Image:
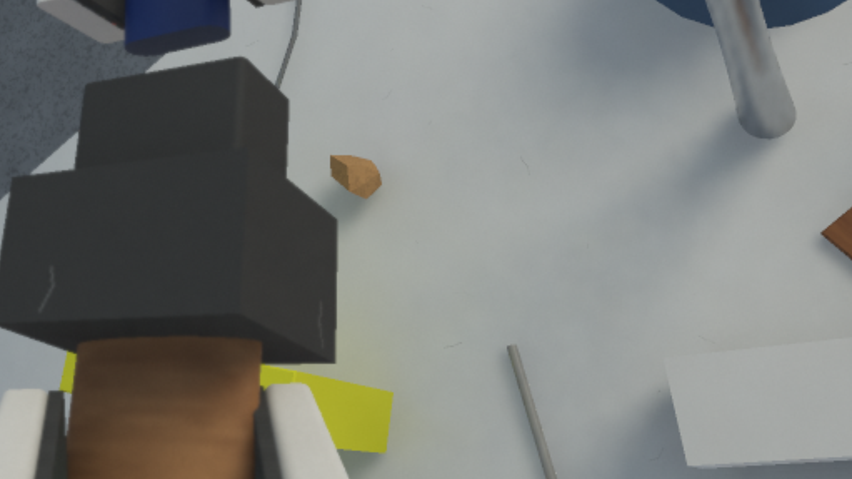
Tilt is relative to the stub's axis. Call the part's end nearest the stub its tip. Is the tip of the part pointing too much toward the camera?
No

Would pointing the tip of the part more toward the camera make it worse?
No

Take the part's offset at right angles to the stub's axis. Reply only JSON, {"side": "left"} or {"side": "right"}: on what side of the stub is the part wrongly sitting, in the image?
{"side": "right"}

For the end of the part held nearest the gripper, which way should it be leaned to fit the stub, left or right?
right

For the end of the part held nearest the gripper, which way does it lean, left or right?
left
